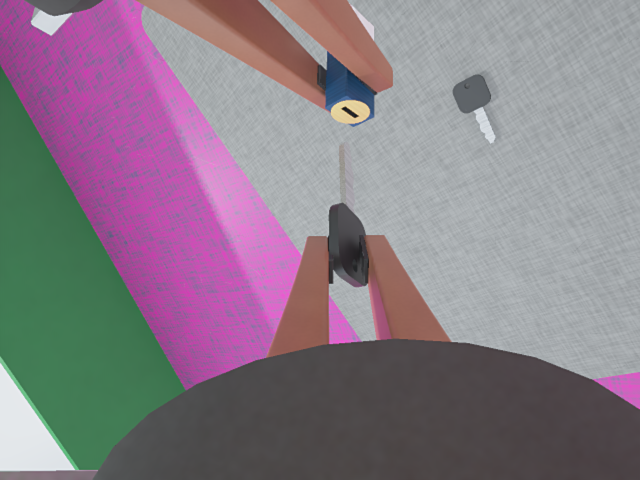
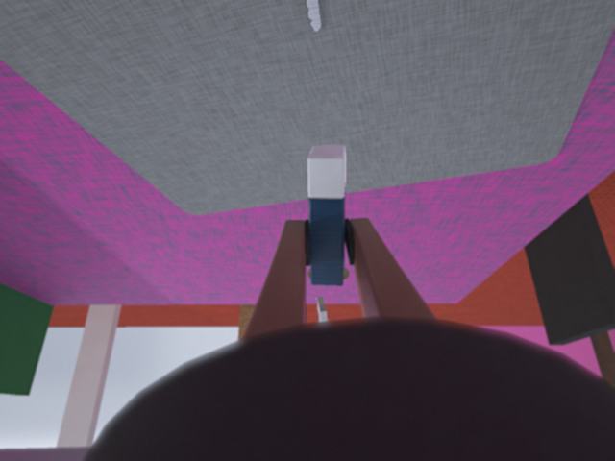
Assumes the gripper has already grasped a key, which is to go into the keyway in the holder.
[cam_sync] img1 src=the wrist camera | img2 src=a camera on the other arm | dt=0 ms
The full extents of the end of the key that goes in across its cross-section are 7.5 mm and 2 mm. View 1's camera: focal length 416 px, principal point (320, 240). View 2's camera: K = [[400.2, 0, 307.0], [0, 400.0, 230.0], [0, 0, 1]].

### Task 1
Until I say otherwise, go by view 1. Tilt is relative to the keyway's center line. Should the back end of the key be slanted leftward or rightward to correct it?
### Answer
It should be slanted leftward.
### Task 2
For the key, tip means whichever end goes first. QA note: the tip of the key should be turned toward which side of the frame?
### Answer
Right
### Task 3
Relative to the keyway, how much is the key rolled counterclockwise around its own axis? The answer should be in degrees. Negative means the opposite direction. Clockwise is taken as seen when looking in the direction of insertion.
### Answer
-16.6
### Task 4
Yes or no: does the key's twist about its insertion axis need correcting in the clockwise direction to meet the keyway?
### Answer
No
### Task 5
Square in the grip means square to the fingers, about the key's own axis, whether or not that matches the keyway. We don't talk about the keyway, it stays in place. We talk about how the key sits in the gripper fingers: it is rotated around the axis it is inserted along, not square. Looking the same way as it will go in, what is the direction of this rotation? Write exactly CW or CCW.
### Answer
CCW
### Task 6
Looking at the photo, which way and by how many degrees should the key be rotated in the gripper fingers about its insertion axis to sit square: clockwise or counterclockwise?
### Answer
clockwise, 25.8°
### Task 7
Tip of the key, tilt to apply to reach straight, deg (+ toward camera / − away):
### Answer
6.2°
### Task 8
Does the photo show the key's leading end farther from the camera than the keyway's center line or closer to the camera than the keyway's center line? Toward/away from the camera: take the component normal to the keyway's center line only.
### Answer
farther
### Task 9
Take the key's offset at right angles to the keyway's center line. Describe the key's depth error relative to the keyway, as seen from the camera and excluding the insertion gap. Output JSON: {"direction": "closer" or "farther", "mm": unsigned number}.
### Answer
{"direction": "farther", "mm": 2.9}
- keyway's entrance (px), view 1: (350, 112)
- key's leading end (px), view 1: (345, 143)
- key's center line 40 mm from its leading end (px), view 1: (349, 250)
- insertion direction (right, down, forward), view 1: [0.03, -0.95, 0.31]
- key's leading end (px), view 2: (320, 298)
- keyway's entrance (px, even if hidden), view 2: (328, 272)
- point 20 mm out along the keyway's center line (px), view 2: (328, 323)
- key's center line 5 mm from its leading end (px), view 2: (321, 311)
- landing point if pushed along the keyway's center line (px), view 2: (319, 270)
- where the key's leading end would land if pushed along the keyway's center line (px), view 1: (346, 117)
